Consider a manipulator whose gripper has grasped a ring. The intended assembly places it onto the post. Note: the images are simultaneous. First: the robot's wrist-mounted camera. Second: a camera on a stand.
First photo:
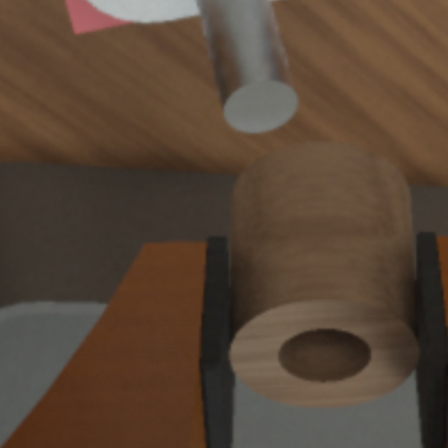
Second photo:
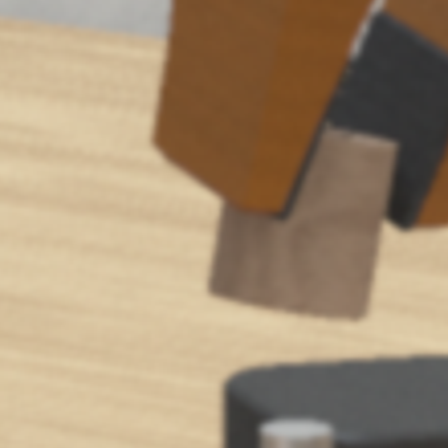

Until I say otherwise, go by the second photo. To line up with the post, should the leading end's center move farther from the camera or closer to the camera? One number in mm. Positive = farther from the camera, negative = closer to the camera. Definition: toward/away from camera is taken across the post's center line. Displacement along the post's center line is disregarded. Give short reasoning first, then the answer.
The second photo: leading end at (286, 306), post at (296, 429)
The first photo: leading end at (321, 198), post at (260, 107)
Let g be the gap along the axis, d the offset away from the second photo's camera, and s the offset to the right in the second photo
s ≈ -1.2 mm
In the second photo it looks 12.0 mm out along the axis: 0.97 g + 0.23 d = 12.0
In the first photo it looks 3.2 mm across the axis (right is positive): -0.79 d - 0.61 s = 3.2
Solving: g = 13.1 mm, d = -3.1 mm
Answer: +3.1
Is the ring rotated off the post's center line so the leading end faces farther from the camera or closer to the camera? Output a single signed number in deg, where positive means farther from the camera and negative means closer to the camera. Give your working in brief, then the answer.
If it were straight, the ring would be seen about 78° from end-on
It's seen about 85° from end-on
Its rear end leans 85 - 78 = 7° farther from the camera, so its leading end points closer to the camera
Answer: -7
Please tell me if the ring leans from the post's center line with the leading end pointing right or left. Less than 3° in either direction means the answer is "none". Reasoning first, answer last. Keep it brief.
Leading end at (286, 306)
10 mm back along its center line: (303, 205)
If it were straight, that would be at (288, 205)
The difference has a component of 15.6 px right
At about 10.24 px/mm, that's 15.6 / 10.24 = 1.5 mm
Its rear end leans asin(1.5 / 10) = 9° that way, so its leading end points left
Answer: left
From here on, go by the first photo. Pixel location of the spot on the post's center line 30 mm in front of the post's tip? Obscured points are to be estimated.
(328, 365)
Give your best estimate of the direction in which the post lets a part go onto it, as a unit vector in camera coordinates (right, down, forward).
[-0.23, -0.81, 0.54]
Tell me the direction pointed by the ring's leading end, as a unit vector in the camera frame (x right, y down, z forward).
[-0.04, -0.82, 0.57]
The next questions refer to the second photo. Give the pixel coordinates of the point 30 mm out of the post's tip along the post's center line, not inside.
(302, 130)
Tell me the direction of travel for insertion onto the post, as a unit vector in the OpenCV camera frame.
[-0.02, 0.99, 0.15]
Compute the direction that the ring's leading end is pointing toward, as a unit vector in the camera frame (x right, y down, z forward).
[-0.17, 0.99, 0.02]
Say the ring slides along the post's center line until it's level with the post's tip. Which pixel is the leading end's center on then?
(284, 435)
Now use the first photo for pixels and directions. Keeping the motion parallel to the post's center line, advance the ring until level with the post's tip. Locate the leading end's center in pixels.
(291, 92)
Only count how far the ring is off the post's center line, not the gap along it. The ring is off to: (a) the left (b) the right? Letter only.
b
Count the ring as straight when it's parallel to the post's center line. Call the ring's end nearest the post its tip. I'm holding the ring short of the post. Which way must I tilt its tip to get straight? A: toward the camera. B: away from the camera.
A
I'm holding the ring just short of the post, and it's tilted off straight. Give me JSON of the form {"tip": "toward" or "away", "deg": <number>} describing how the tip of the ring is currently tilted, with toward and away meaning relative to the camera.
{"tip": "away", "deg": 3}
